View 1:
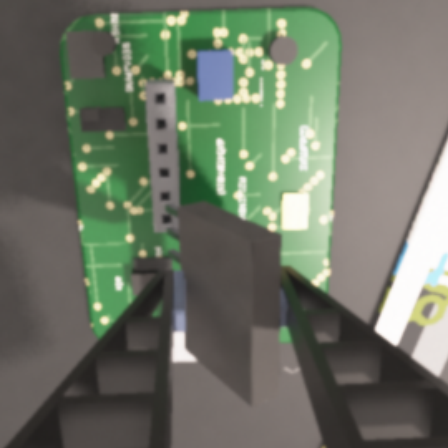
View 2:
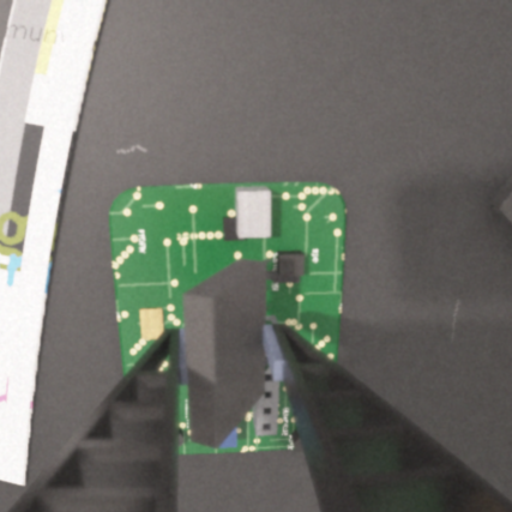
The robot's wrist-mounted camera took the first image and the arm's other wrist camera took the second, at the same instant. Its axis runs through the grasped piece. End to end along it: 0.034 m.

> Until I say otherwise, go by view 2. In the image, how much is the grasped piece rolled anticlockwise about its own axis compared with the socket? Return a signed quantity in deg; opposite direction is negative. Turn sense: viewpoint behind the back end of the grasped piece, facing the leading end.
0
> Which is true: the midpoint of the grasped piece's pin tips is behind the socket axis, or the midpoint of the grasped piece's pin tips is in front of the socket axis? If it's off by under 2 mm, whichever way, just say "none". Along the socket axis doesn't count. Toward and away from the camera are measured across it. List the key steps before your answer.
View 2: leading end at (269, 313), socket at (268, 386)
View 1: leading end at (171, 263), socket at (163, 161)
Let g be the gap along the axis, d the offset away from view 2's camera, and s the offset to the right in view 2
s ≈ 5.5 mm
In view 2 it looks -16.6 mm out along the axis: 0.51 g + 0.86 d - 0.03 s = -16.6
In view 1 it looks 21.3 mm out along the axis: 0.21 g - 0.86 d + 0.46 s = 21.3
Solving: g = 3.2 mm, d = -21.0 mm
So: in front
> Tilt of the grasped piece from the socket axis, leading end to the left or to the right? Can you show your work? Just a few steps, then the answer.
Leading end at (269, 313)
30 mm back along its center line: (210, 367)
If it were straight, that would be at (290, 373)
The difference has a component of 75.2 px to the left
At about 5.3 px/mm, that's 75.2 / 5.3 = 14.2 mm
Its back end leans asin(14.2 / 30) = 28° that way, so its leading end points to the right
So: right
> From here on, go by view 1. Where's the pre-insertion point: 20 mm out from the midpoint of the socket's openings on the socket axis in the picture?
(159, 185)
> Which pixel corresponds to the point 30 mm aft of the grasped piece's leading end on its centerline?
(252, 315)
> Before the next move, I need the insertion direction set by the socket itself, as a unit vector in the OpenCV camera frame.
[-0.02, -0.38, 0.93]
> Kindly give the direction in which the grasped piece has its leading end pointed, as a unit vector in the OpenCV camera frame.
[-0.51, -0.31, 0.80]
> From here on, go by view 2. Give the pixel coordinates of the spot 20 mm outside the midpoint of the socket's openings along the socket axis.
(279, 430)
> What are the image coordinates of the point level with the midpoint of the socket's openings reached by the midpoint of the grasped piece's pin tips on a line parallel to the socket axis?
(267, 308)
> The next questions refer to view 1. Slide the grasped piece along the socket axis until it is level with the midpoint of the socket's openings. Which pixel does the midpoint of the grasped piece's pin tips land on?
(171, 258)
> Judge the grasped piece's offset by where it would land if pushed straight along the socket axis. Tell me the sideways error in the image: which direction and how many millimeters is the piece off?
Right, 3.6 mm
